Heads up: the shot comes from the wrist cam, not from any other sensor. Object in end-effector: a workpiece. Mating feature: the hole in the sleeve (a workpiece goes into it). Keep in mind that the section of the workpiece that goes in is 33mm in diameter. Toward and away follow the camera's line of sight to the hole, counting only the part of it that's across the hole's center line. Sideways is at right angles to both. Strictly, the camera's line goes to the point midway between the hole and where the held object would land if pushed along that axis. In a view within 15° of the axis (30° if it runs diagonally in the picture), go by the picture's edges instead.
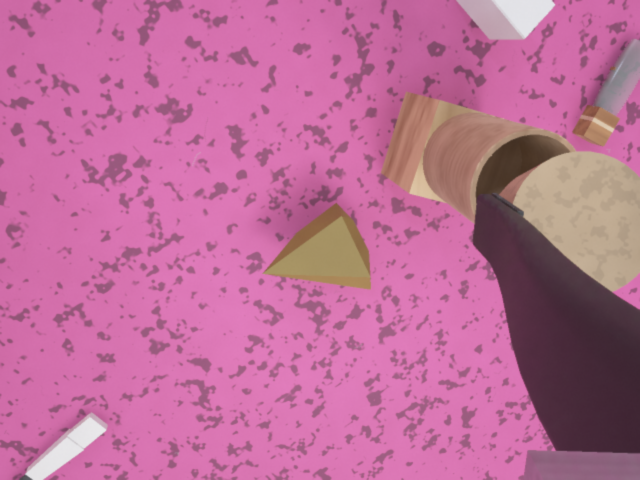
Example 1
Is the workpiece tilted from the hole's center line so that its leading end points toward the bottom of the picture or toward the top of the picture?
Down
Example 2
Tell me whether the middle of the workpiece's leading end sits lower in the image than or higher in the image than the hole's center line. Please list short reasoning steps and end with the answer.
Leading end at x=525, y=229, hole at x=527, y=188
Gap along the axis ≈ 4.7 mm
Pushed straight in, it lands at x=519, y=224
Its miss has a component of 35.9 px toward the bottom of the picture
Scale that way ≈ 3.25 px/mm
Offset = 35.9 / 3.25 = 11.0 mm
=> Lower
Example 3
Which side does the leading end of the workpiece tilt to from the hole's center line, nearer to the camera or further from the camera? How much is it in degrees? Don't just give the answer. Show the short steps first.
Leading end at x=525, y=229
30 mm back along its center line: x=566, y=225
If it were straight, that would be at x=578, y=263
The difference has a component of 27.0 px nearer to the camera
At about 3.39 px/mm, that's 27.0 / 3.39 = 8.0 mm
Its rear end leans asin(8.0 / 30) = 15° that way, so its leading end points further from the camera
=> 15° further
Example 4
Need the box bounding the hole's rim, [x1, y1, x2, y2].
[475, 135, 579, 239]
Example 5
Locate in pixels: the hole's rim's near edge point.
x=484, y=164
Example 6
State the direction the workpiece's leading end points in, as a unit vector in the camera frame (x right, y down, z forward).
[0.02, 0.03, 1.00]
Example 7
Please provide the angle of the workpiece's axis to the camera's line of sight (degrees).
19
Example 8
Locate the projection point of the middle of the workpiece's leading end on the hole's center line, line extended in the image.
x=535, y=192
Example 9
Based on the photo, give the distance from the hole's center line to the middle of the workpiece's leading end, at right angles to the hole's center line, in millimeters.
11.8
